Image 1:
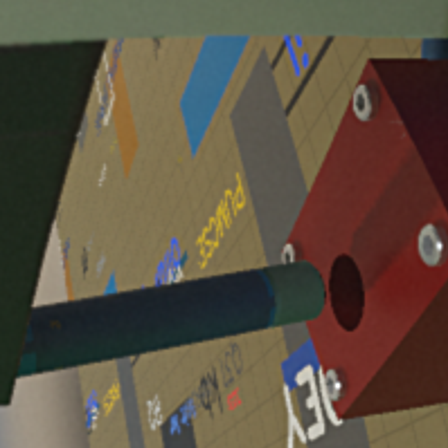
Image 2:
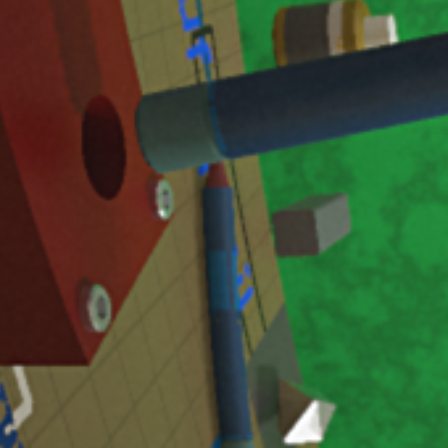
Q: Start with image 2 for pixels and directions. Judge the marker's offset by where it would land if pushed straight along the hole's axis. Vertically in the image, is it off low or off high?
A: High
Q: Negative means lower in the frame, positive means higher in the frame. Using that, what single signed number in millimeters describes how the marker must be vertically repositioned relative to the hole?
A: -1.2 mm
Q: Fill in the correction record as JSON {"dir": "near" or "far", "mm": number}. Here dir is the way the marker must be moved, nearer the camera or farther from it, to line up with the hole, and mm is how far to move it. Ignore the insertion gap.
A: {"dir": "far", "mm": 1.2}
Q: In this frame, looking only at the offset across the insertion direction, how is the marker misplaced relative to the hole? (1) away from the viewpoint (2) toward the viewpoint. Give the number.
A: 2
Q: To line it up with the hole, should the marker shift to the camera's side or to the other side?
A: the other side
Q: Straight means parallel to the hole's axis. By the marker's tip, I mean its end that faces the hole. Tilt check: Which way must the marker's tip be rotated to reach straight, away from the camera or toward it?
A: The tip must be rotated 5.1° away from the camera.
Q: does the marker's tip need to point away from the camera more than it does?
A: yes
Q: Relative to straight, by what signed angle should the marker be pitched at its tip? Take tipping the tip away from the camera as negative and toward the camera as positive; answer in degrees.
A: -5.1°
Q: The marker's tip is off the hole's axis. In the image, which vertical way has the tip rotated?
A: Down
